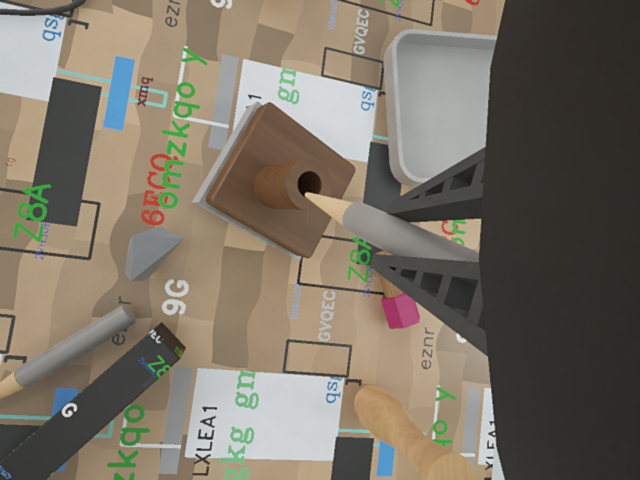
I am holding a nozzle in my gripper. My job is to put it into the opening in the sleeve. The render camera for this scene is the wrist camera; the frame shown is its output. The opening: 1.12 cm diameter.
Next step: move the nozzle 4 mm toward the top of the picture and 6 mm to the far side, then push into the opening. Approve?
No. Tilt the nozzle's back end 16 degrees toward the top of the picture and 9 degrees to the near side, pivoting on its leading end. Then make that move, and guide it straight in.
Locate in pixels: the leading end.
(306, 194)
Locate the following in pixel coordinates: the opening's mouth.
(309, 184)
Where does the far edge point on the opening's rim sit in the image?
(321, 184)
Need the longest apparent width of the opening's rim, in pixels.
27 px
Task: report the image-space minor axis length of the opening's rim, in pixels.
24 px
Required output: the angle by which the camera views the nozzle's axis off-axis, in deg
39 degrees
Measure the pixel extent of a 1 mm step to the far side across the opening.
2.2
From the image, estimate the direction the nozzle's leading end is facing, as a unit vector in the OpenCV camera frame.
[-0.59, -0.34, 0.73]
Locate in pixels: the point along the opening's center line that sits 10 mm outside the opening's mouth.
(321, 183)
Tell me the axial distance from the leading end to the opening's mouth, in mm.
8 mm
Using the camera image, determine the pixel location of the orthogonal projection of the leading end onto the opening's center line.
(319, 184)
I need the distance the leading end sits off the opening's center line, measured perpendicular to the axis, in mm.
7 mm
